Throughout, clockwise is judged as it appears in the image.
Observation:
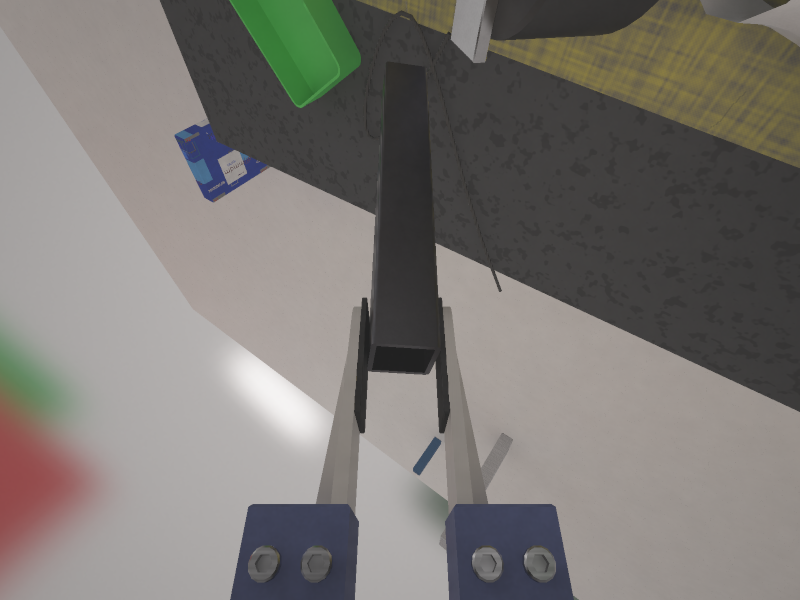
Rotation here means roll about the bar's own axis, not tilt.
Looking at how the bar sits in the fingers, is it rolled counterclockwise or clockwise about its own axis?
clockwise
